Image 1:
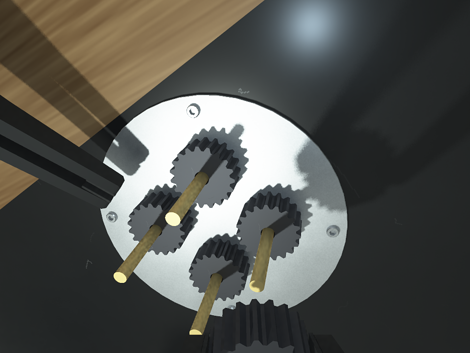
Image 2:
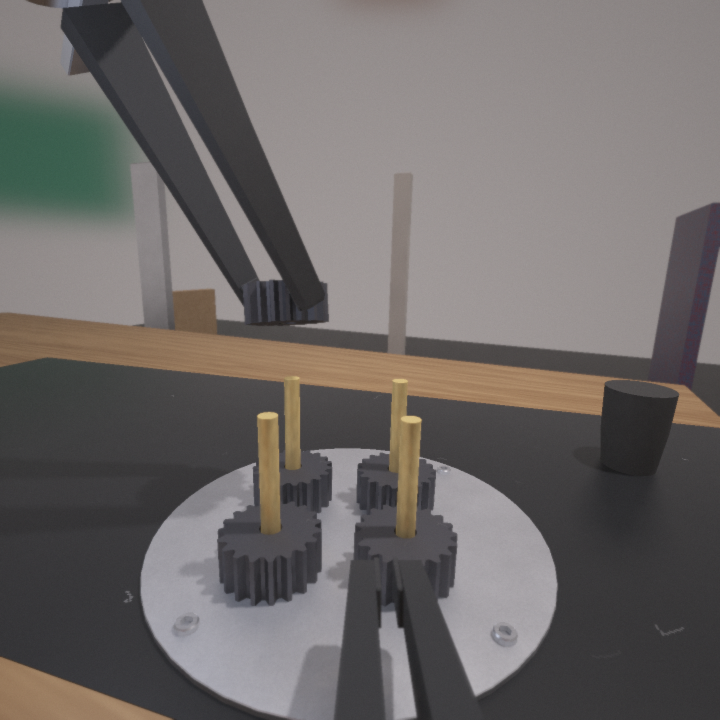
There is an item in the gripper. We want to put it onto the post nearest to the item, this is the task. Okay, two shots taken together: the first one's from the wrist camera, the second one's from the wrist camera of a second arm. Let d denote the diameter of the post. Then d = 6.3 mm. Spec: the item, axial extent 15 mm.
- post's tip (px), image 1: (256, 286)
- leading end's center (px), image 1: (257, 332)
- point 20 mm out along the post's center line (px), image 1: (248, 324)
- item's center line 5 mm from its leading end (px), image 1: (258, 345)
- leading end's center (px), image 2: (287, 323)
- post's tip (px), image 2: (291, 378)
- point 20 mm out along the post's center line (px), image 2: (291, 330)
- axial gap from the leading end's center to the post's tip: 22 mm
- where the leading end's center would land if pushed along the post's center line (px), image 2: (288, 376)
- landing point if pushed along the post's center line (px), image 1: (265, 288)
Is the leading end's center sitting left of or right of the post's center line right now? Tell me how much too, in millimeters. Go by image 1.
right, 4 mm
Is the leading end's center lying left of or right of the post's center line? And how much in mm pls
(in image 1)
right, 4 mm
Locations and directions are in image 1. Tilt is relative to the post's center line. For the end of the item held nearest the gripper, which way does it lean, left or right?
right
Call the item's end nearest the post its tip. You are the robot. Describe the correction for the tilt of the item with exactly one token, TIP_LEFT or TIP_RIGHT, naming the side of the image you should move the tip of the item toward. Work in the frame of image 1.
TIP_RIGHT
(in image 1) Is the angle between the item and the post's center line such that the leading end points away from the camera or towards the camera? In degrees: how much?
towards, 3 degrees
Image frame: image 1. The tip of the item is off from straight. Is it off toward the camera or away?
toward
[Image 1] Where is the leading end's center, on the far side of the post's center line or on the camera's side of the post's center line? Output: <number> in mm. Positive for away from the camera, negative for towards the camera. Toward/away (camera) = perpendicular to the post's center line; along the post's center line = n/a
0
